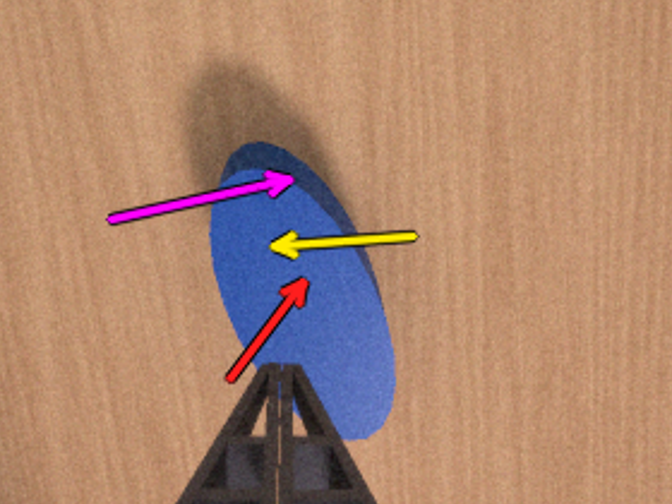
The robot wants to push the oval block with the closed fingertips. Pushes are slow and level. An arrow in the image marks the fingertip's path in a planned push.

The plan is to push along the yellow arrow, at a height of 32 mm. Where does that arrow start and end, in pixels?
From (413, 236) to (274, 246)

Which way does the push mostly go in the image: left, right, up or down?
left

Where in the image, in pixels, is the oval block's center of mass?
(304, 289)

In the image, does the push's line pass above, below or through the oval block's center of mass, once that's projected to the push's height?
Above it

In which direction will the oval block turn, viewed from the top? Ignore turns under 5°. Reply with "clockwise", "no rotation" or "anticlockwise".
anticlockwise
